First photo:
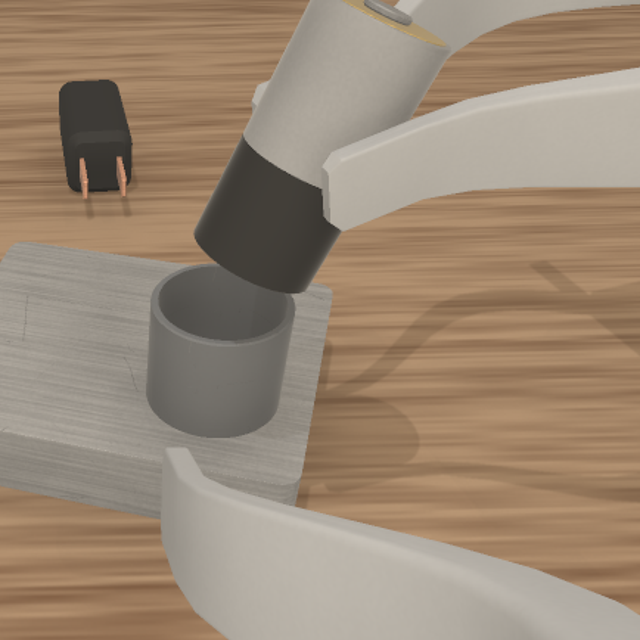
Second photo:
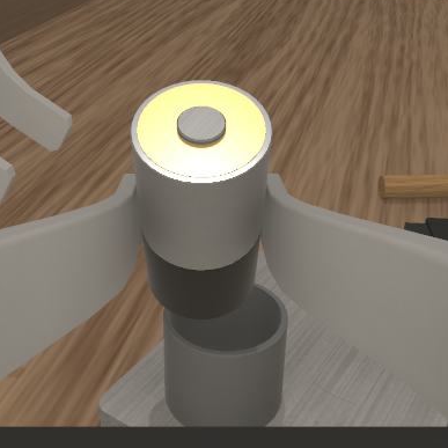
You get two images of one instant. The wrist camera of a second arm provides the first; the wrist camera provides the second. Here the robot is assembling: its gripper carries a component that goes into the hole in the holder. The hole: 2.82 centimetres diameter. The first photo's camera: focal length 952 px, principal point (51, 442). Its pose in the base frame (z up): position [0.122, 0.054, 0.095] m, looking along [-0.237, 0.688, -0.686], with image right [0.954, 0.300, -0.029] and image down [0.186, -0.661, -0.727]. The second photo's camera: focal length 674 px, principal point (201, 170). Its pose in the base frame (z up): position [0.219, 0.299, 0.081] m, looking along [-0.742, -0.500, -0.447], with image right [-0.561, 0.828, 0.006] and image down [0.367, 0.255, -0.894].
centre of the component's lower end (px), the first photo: (250, 259)
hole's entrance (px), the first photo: (222, 301)
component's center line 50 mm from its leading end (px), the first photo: (386, 15)
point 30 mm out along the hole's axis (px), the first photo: (237, 175)
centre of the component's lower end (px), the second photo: (201, 271)
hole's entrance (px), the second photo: (225, 312)
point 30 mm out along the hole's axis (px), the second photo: (228, 209)
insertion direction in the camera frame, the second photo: [-0.01, 0.89, 0.45]
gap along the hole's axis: 14.0 mm
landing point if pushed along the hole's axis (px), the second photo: (201, 317)
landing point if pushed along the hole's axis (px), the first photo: (242, 315)
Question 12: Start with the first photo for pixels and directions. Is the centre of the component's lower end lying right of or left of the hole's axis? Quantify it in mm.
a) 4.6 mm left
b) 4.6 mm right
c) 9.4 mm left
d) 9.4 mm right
b
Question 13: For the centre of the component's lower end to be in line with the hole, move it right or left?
left
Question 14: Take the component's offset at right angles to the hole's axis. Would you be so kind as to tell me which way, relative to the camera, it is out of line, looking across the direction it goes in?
Toward the camera
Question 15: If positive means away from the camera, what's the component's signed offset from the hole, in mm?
-4.4 mm
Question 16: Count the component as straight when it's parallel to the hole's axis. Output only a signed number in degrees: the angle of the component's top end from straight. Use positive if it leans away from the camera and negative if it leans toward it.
12
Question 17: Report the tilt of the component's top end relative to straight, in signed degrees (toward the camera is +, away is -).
-12°
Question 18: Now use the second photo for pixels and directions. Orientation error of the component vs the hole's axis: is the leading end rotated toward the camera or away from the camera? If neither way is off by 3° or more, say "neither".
away
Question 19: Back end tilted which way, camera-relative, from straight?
Toward the camera.
